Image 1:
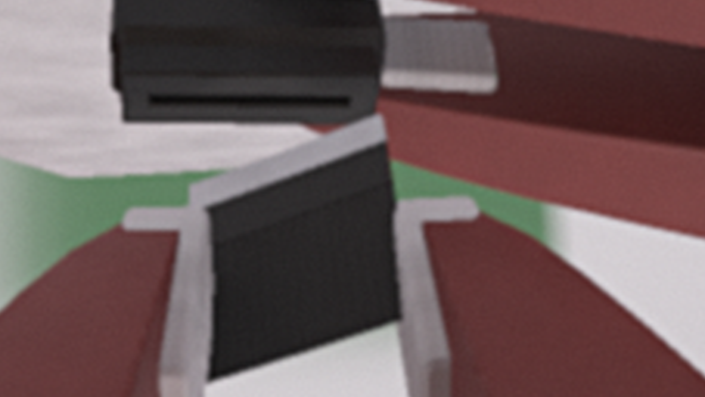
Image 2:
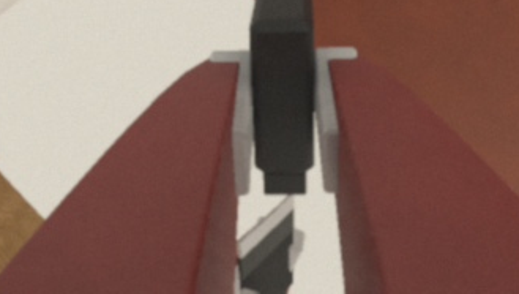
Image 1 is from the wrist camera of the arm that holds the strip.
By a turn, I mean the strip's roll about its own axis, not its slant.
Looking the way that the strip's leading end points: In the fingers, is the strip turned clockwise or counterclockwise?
Counterclockwise

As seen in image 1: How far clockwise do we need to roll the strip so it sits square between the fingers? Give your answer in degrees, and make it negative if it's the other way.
+23

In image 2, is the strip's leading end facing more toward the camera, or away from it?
Toward

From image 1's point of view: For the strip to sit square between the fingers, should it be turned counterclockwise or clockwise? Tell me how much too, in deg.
Clockwise, 23 deg

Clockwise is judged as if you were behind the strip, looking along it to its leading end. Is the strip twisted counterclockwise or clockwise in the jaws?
Counterclockwise
